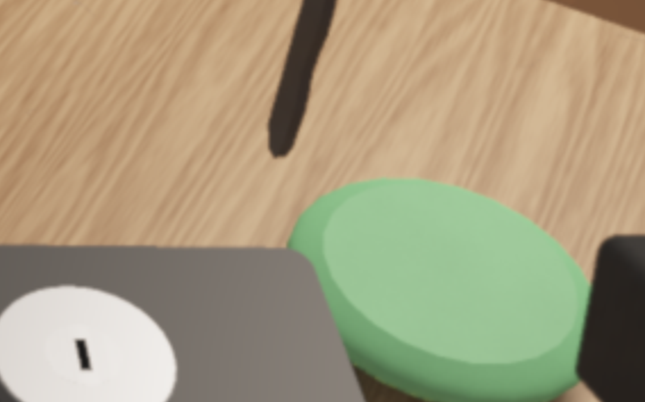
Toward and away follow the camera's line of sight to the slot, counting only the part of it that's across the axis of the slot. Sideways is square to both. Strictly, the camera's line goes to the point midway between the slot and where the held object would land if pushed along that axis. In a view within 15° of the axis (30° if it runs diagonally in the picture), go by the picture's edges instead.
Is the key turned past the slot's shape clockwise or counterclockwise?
counterclockwise
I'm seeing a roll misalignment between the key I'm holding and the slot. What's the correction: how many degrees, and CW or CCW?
7° CW
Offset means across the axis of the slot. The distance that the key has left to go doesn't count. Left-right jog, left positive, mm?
19.9 mm
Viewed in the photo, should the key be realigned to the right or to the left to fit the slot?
Left
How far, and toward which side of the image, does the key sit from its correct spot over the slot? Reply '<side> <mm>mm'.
right 19.9mm
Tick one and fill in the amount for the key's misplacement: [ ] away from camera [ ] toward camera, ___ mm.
Away from camera, 8.8 mm
